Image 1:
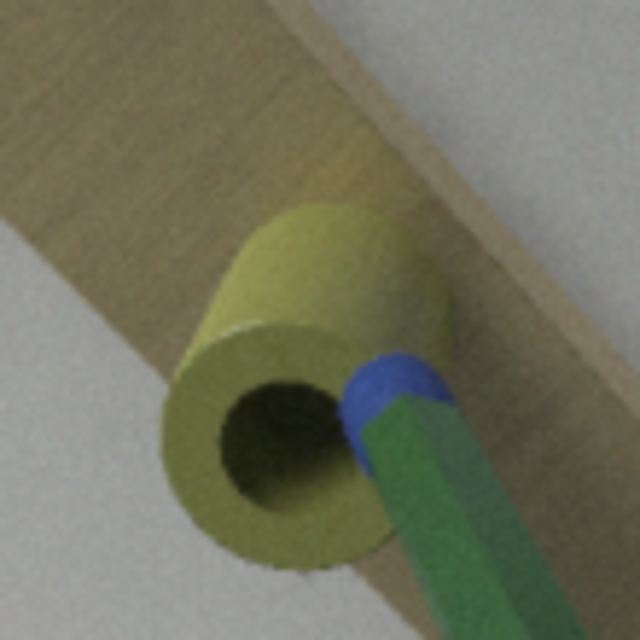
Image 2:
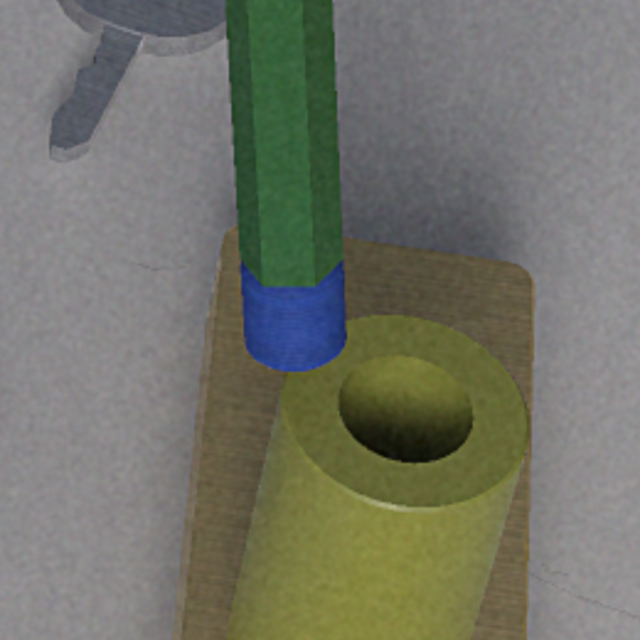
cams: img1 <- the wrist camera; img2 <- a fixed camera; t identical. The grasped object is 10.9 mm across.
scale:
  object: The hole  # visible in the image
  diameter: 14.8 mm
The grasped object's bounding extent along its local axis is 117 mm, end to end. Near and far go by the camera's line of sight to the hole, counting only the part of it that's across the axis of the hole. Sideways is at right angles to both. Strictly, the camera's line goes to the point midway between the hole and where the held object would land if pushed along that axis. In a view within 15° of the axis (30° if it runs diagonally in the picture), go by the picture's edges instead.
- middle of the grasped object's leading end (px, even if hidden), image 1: x=394, y=404
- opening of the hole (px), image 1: x=291, y=450
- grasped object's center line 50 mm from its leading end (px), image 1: x=497, y=607
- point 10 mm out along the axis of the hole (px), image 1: x=278, y=486
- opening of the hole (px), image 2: x=405, y=408
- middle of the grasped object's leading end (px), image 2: x=295, y=345
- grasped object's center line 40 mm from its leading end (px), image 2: x=280, y=37
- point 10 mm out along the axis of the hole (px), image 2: x=421, y=348
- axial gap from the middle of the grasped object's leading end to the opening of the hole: 5 mm
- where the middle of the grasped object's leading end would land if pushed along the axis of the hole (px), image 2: x=289, y=374
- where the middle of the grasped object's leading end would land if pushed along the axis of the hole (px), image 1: x=398, y=387

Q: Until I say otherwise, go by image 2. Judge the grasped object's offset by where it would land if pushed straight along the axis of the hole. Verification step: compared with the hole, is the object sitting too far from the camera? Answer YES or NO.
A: YES

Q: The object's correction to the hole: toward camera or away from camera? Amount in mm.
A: Toward camera, 1 mm.

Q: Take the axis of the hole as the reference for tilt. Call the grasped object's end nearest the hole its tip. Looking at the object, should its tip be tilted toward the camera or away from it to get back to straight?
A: away

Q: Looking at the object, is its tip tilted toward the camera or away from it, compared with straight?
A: toward

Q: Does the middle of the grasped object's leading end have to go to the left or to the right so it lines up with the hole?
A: right

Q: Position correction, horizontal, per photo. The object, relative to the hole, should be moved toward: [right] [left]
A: Right
